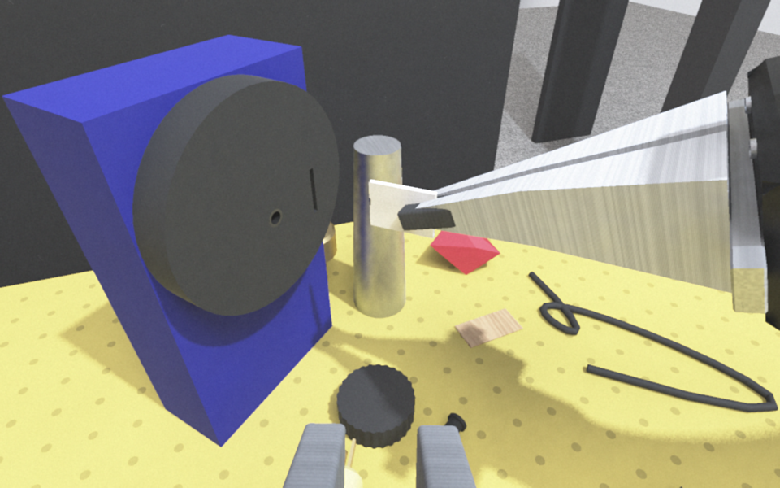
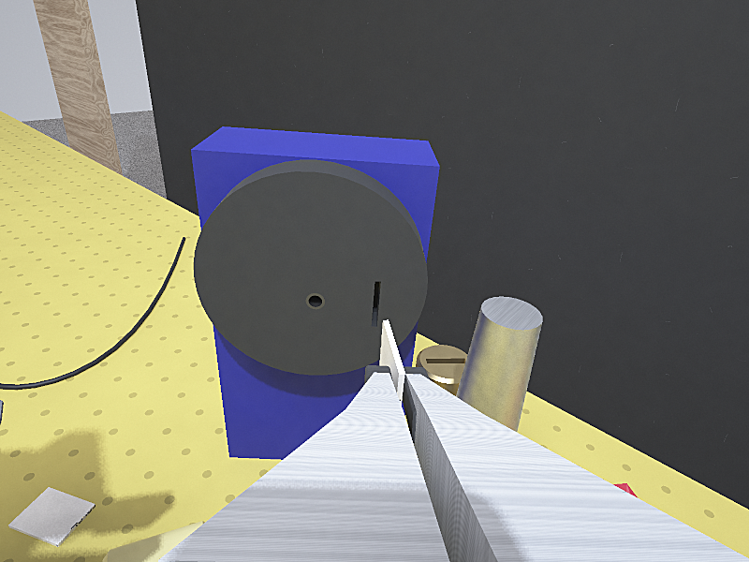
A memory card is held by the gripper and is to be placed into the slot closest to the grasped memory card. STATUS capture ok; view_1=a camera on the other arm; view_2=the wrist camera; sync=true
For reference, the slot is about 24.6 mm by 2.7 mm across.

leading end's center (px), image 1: (370, 202)
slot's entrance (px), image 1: (313, 191)
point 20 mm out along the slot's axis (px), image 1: (346, 201)
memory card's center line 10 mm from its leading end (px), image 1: (389, 206)
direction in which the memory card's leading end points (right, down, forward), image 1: [-0.93, -0.22, 0.31]
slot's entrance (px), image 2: (376, 304)
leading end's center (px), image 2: (383, 344)
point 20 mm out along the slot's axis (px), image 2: (376, 330)
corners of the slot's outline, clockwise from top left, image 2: (374, 281), (380, 281), (377, 326), (371, 326)
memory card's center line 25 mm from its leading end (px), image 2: (395, 387)
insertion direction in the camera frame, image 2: [0.00, -0.49, 0.87]
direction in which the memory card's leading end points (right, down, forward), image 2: [-0.15, -0.49, 0.86]
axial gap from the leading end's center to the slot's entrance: 32 mm
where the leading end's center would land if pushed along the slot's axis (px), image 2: (382, 302)
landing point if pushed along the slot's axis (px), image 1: (316, 185)
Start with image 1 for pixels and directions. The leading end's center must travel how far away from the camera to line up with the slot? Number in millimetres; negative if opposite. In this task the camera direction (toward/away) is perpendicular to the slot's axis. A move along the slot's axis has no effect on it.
-1
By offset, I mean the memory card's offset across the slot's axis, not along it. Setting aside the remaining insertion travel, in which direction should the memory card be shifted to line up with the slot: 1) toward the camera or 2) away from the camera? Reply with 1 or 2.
1
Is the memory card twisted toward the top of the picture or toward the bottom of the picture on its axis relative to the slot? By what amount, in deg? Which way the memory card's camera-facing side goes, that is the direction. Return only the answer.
down, 1°
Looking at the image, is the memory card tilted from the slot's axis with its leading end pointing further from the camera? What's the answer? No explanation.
no
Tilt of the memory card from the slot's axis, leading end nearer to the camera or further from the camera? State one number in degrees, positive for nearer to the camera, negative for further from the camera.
6
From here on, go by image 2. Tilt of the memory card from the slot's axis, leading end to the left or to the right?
left
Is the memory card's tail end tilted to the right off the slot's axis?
yes
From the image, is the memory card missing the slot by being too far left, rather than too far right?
No
